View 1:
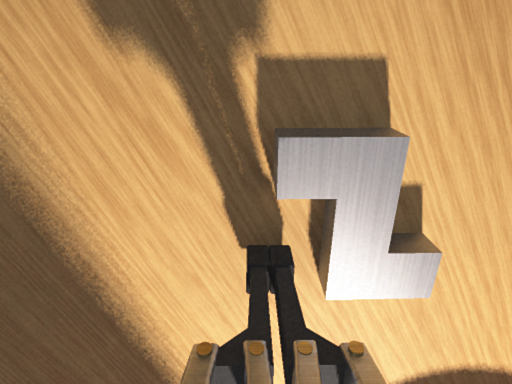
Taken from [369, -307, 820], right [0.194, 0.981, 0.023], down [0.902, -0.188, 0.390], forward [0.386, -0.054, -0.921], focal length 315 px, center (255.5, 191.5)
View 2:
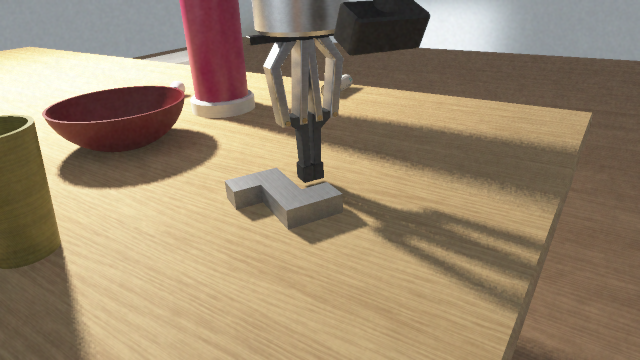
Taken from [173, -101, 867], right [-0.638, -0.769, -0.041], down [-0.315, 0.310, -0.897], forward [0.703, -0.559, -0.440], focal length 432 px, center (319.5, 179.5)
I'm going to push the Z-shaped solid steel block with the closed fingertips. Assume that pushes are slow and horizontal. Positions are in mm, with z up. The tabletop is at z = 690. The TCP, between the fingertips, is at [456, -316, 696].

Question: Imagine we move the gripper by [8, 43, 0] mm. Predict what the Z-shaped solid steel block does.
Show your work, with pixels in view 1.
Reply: The push goes from [268, 258] to [360, 255].
In view 1, it goes mostly right.
The center of mass is at [356, 217].
The push's line passes below the center of mass.
Pushing right, below the center of mass, turns it counterclockwise.
Answer: It slides, and turns counterclockwise by about 30° (seen from above).

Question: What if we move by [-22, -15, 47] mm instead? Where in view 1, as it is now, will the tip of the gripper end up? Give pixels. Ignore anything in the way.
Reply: [216, 297]

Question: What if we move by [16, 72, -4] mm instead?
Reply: [418, 254]

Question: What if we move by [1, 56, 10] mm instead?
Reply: [396, 252]
